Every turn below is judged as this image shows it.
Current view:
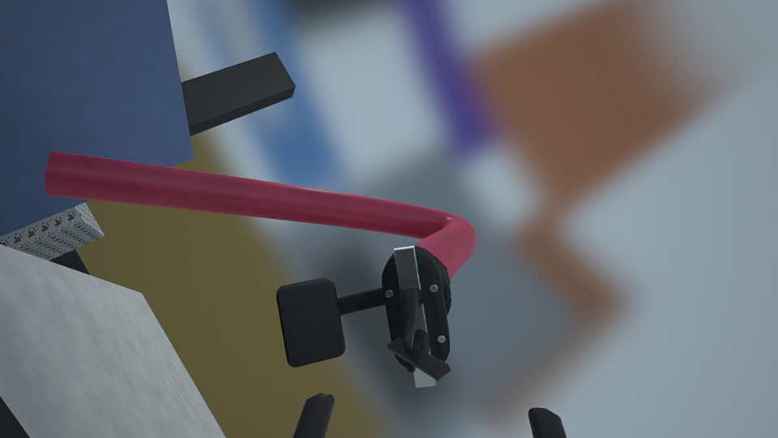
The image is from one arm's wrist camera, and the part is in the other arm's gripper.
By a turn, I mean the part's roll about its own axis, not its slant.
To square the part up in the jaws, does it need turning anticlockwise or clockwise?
Clockwise
